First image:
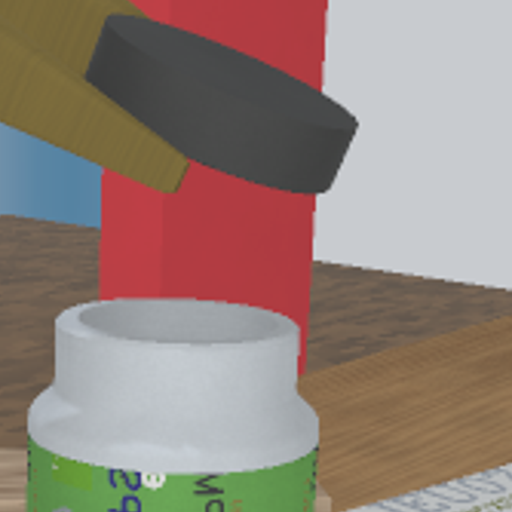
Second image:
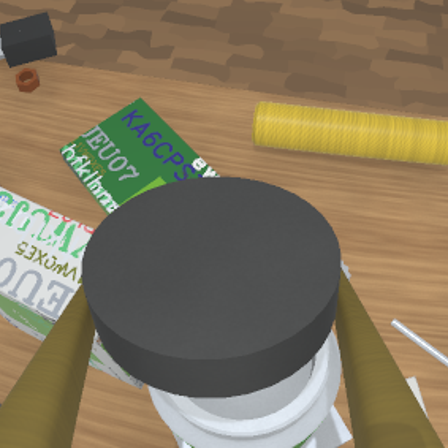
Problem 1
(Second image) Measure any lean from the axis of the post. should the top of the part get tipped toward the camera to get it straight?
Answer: yes
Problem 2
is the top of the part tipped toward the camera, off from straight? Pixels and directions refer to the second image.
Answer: no
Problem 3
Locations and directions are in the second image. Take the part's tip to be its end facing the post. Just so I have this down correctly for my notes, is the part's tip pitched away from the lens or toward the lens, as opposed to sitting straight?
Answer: Toward
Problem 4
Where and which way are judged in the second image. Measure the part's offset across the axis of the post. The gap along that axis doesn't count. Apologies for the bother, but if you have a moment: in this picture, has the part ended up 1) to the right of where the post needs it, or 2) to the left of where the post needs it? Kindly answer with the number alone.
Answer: 2
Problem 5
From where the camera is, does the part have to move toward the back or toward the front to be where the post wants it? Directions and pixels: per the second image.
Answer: front
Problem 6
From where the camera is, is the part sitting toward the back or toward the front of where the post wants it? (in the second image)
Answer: back
